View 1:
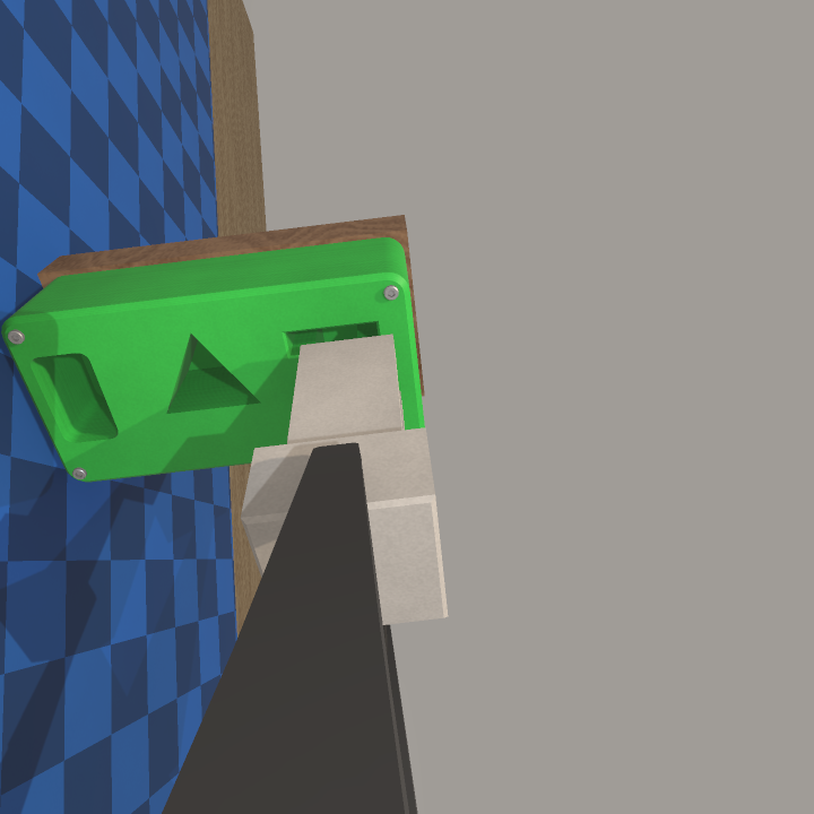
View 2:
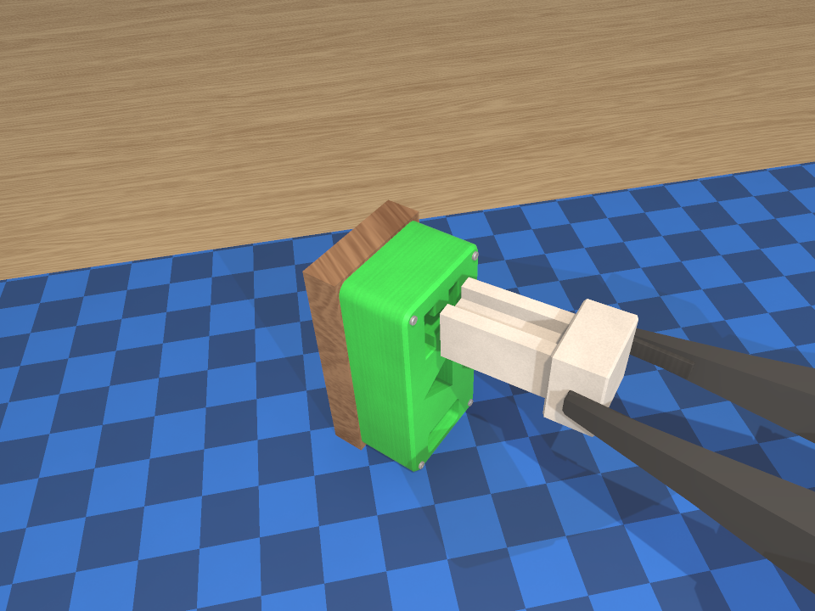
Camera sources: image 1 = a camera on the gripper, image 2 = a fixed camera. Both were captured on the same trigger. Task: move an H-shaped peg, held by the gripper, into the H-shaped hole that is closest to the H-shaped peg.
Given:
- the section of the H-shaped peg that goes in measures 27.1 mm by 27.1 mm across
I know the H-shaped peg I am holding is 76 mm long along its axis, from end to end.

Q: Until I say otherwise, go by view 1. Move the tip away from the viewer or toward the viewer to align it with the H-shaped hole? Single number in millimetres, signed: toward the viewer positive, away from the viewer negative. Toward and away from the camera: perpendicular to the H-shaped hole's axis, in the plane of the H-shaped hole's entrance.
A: -0.6
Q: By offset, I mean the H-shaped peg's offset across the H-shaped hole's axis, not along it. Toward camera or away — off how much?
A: 0.6 mm toward the camera.
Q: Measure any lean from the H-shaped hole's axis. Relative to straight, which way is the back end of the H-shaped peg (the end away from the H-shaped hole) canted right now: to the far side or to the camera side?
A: Far side
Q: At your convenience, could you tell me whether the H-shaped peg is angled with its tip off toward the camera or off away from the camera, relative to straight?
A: Toward
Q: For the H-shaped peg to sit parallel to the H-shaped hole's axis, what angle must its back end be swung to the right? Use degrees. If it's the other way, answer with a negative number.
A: -1
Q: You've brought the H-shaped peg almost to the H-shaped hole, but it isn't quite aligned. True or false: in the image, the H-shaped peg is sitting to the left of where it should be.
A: False
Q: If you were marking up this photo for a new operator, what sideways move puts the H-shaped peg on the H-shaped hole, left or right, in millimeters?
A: Left, 5.0 mm
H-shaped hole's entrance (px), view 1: [337, 369]
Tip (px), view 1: [353, 378]
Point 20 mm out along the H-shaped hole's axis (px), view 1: [334, 402]
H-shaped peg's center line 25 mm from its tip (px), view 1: [353, 428]
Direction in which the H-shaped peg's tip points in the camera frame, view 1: [-0.06, -0.58, 0.81]
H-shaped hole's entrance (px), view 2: [442, 319]
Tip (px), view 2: [454, 316]
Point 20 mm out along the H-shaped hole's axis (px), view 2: [479, 336]
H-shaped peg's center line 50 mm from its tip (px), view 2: [558, 355]
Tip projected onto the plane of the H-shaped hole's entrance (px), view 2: [442, 311]
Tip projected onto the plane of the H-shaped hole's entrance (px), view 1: [354, 368]
